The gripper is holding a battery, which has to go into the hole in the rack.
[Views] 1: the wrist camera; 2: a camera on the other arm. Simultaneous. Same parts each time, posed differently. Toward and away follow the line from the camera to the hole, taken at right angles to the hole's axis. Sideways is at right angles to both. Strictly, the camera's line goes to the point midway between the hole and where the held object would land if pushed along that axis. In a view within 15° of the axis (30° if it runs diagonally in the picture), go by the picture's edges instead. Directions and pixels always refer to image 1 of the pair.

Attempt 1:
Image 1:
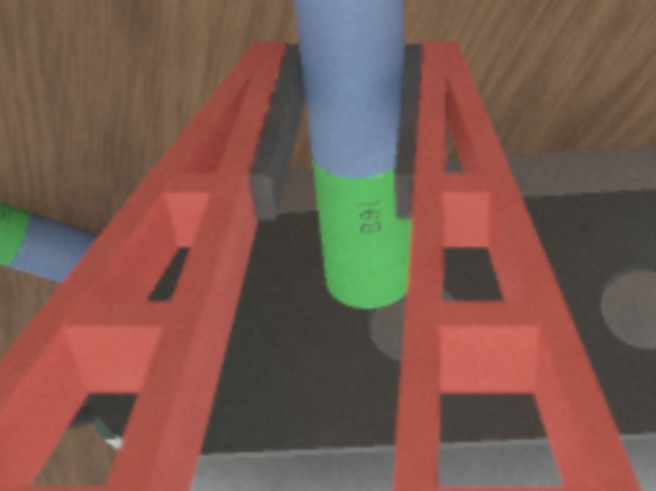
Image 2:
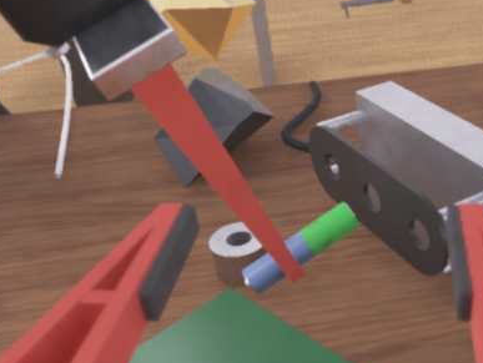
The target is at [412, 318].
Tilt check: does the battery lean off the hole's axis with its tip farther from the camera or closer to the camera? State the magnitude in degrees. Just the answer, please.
Closer, 17°
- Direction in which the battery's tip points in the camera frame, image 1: [0.00, 0.82, 0.57]

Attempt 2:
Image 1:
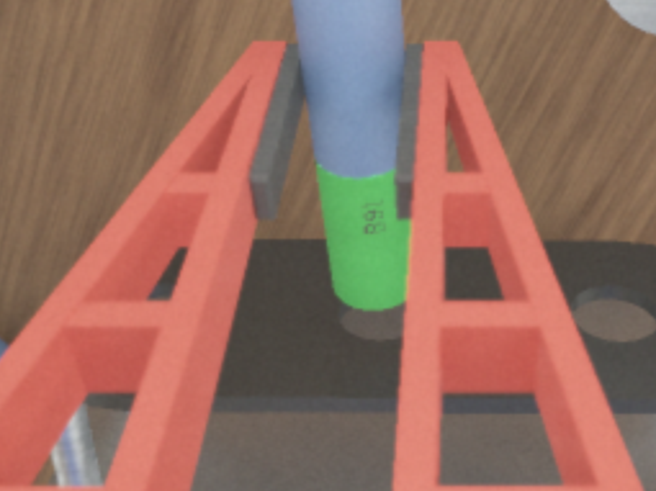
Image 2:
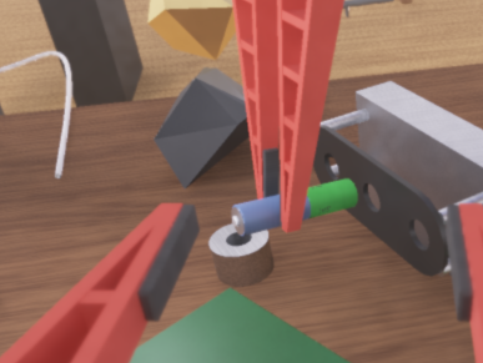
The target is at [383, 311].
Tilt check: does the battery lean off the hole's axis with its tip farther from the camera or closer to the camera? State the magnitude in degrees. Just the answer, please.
Farther, 8°
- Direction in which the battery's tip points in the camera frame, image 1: [0.03, 0.83, 0.56]

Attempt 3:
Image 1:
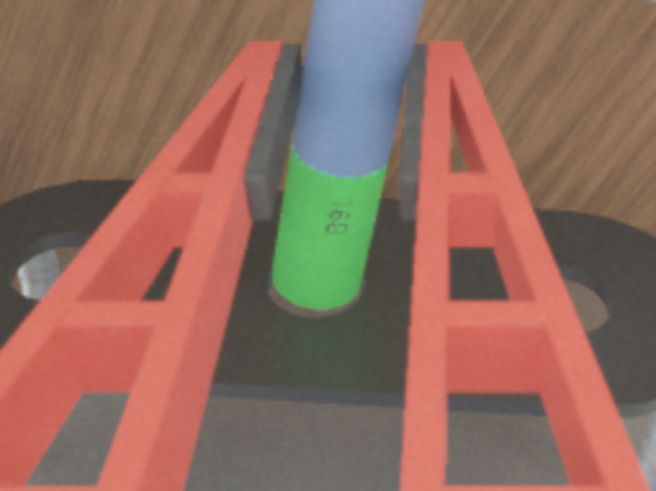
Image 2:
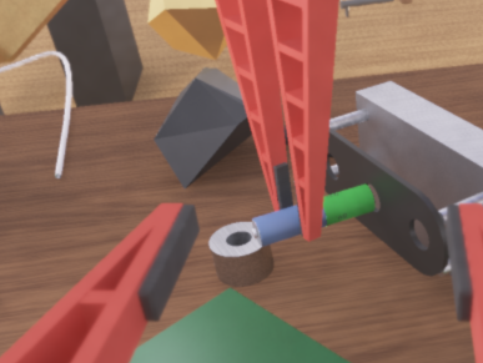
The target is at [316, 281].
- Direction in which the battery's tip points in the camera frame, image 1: [-0.22, 0.82, 0.53]

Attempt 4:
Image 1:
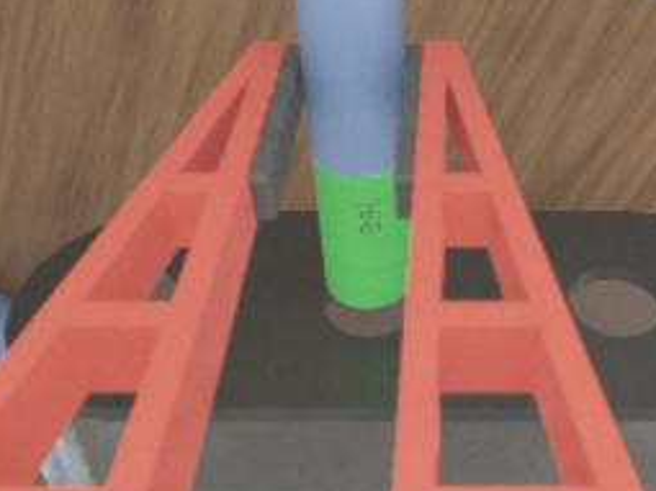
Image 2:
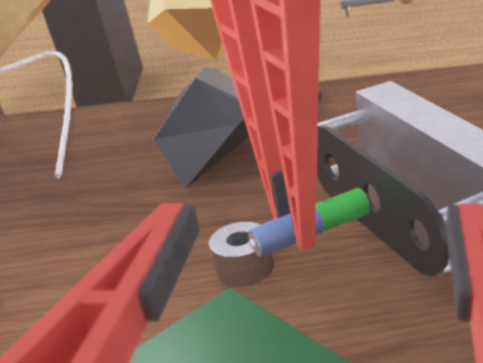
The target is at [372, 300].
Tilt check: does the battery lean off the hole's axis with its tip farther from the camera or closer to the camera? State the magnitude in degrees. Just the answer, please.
0°
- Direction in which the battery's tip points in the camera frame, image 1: [0.00, 0.82, 0.57]

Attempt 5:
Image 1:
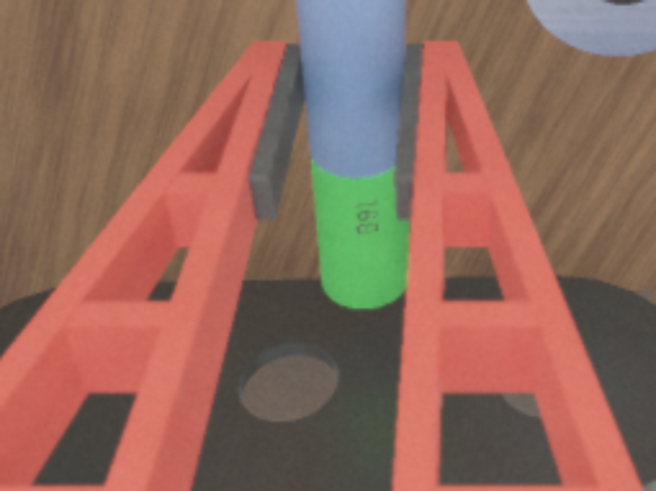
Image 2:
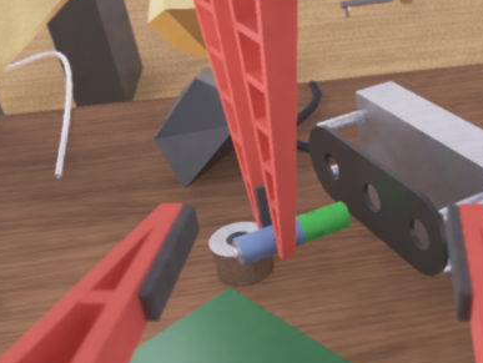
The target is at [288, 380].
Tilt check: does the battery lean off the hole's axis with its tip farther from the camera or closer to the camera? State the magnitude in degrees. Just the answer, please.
Farther, 1°
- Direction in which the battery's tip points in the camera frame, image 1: [-0.02, 0.82, 0.57]

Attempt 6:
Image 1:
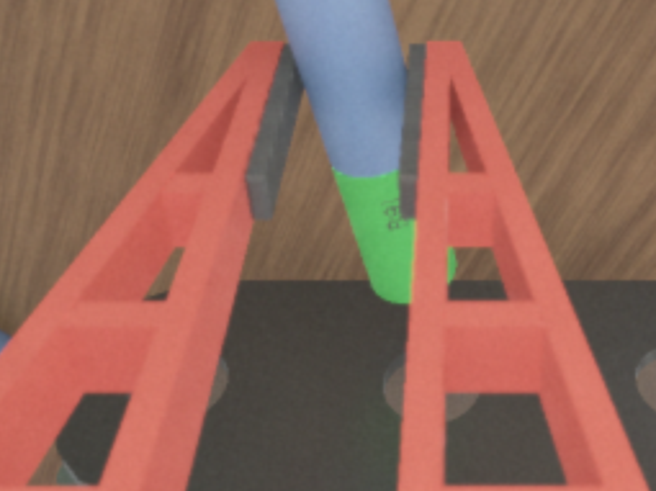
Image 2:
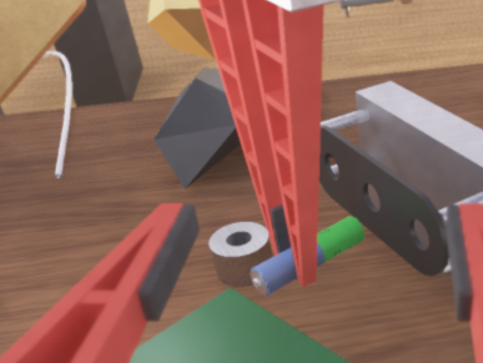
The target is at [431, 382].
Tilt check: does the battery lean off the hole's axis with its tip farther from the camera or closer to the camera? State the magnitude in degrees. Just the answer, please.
0°
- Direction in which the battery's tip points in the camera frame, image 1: [0.18, 0.79, 0.58]
